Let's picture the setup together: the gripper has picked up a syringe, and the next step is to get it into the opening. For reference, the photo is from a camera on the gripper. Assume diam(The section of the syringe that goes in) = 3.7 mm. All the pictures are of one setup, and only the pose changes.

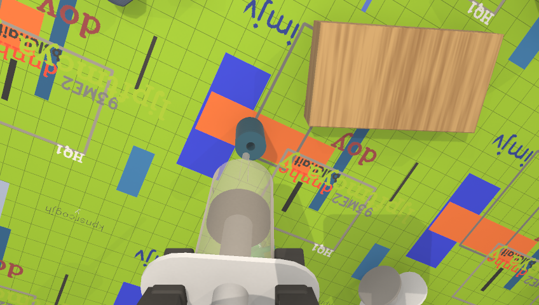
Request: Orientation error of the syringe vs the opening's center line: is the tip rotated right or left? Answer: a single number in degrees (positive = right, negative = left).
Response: 3.9
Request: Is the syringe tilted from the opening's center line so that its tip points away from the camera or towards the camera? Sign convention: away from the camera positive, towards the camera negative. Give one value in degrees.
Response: -7.0

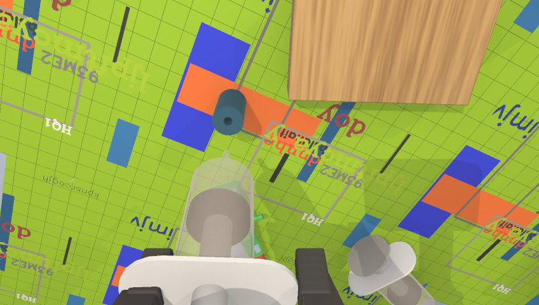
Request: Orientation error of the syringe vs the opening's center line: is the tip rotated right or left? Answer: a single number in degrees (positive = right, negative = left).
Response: -2.5
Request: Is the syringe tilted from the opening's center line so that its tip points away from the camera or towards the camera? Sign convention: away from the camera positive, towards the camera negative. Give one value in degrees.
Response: -0.2

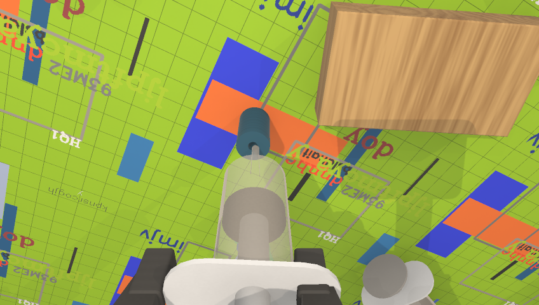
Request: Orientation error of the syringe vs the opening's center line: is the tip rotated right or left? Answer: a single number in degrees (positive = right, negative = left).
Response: -1.2
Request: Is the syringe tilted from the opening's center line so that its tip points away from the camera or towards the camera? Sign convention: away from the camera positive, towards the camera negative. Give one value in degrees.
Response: 0.2
